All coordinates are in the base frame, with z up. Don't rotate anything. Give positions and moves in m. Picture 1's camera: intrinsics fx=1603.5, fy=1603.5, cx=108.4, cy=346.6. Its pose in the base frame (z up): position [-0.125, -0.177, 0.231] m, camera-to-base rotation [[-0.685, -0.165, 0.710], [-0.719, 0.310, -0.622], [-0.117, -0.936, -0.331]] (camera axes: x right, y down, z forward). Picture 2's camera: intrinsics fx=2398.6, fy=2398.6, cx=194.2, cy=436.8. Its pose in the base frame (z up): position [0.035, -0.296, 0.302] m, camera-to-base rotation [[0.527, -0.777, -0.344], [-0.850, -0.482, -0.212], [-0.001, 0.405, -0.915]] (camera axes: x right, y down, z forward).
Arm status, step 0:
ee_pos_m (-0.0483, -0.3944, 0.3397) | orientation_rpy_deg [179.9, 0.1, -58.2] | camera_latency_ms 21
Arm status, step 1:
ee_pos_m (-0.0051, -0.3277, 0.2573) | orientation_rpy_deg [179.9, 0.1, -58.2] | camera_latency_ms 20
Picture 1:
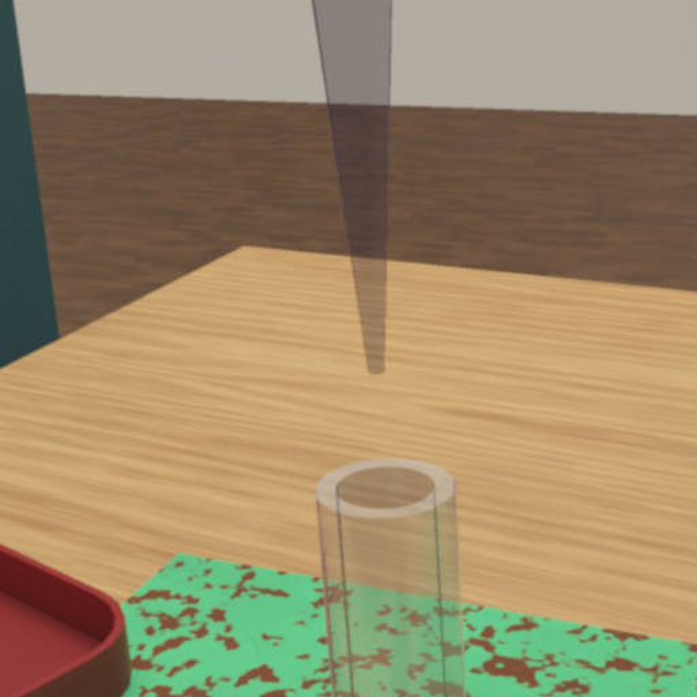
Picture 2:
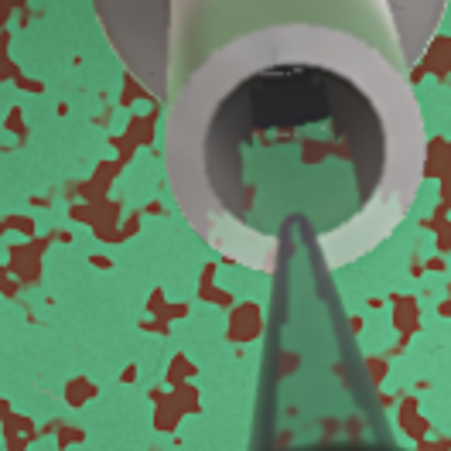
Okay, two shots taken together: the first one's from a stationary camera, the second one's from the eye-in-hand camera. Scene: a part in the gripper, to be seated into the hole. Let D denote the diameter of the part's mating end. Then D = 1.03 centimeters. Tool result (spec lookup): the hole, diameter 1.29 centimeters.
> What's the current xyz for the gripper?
(-0.0051, -0.3277, 0.2573)
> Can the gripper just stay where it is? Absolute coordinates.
(-0.0051, -0.3277, 0.2573)
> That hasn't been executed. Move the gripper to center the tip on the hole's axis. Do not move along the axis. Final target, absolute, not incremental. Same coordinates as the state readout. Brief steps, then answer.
Now at (-0.0051, -0.3277, 0.2573)
Move by (0.0003, -0.0005, 0.0000)
x: -0.0051 + 0.0003 = -0.0048
y: -0.3277 - 0.0005 = -0.3282
z: 0.2573 + 0.0000 = 0.2573
=> (-0.0048, -0.3282, 0.2573)
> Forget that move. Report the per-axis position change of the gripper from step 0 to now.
(0.0432, 0.0667, -0.0824)
